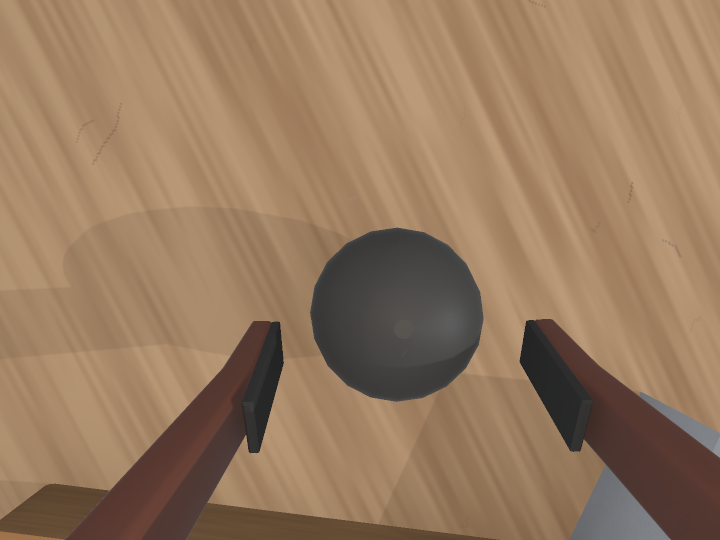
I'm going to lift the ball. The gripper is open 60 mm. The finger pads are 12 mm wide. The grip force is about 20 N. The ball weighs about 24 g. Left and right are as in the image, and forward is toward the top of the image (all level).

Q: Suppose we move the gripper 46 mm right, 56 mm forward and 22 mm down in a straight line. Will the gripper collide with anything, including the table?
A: Yes
